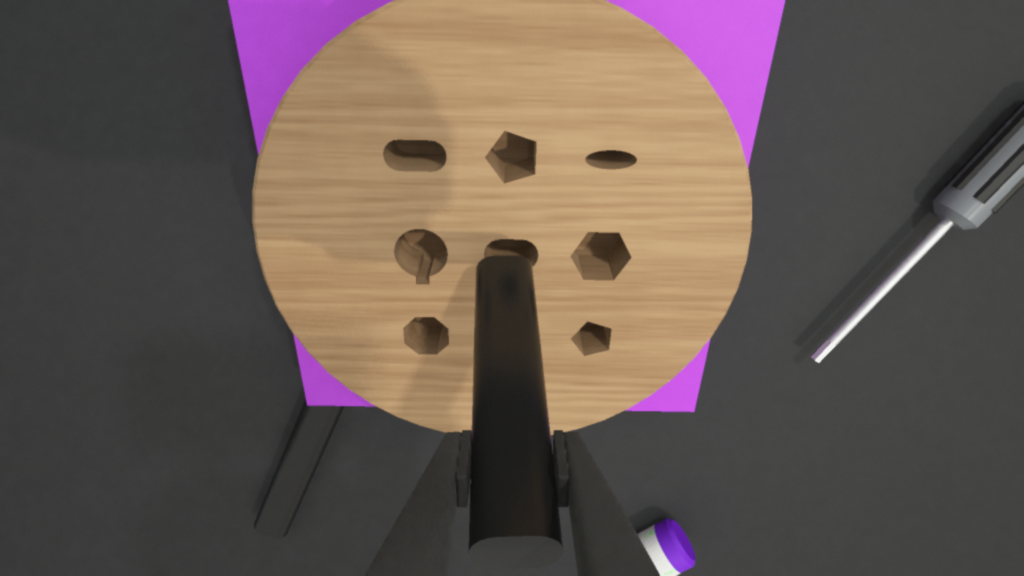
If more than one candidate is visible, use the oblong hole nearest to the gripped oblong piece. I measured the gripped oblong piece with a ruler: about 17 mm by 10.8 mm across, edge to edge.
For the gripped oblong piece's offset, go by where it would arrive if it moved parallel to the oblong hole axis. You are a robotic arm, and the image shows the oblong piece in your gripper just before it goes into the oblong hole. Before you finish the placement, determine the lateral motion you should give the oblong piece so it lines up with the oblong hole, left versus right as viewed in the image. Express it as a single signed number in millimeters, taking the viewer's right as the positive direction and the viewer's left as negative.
+2.0 mm
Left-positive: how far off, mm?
2.0 mm
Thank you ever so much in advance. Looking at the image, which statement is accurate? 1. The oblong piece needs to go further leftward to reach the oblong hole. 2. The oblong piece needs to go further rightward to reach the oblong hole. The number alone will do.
2
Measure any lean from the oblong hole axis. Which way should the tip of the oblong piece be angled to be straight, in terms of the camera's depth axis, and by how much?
Away from the camera, 7.4°
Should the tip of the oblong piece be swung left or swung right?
It should be swung right.
